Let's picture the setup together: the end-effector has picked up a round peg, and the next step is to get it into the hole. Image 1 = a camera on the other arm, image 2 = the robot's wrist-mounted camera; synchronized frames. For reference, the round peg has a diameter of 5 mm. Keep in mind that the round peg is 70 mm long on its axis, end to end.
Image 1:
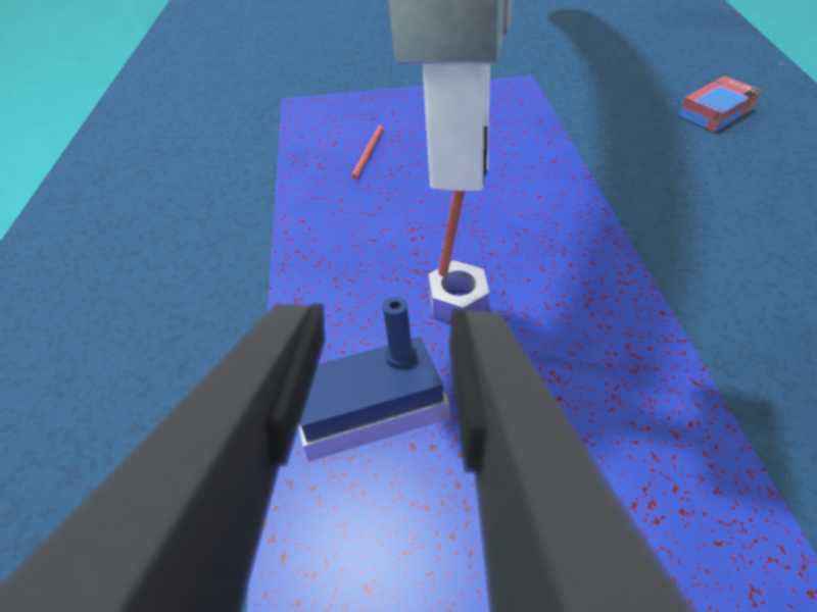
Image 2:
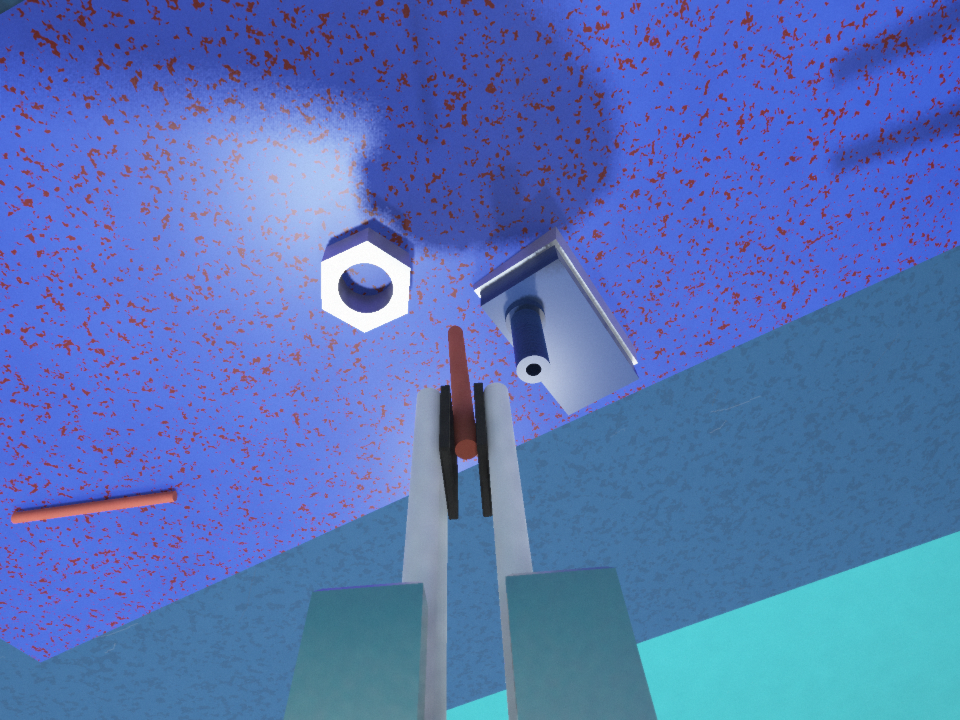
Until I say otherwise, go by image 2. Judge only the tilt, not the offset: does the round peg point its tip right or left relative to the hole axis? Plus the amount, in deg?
Left, 4°

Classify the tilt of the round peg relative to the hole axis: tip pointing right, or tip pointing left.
Left

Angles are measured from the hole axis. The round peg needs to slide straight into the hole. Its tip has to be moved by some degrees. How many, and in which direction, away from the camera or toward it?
11 degrees, toward the camera.

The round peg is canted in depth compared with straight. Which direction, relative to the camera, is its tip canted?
Away from the camera

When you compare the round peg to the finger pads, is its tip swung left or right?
Left

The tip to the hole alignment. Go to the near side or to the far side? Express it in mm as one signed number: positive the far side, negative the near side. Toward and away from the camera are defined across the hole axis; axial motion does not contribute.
18

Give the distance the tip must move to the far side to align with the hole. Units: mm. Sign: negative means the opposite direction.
18
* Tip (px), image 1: (443, 273)
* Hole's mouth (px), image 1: (394, 305)
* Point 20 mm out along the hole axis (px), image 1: (390, 270)
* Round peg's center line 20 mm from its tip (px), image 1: (449, 242)
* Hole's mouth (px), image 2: (533, 369)
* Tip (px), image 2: (455, 332)
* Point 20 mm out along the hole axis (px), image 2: (539, 407)
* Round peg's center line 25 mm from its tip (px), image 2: (458, 364)
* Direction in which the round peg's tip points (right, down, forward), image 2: [-0.08, -0.38, 0.92]
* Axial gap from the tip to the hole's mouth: 1 mm
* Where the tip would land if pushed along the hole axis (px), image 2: (455, 331)
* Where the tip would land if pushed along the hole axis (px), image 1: (443, 274)

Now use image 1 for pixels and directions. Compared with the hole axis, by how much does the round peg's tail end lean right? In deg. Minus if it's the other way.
10

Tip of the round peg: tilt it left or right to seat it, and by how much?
Right by 10°
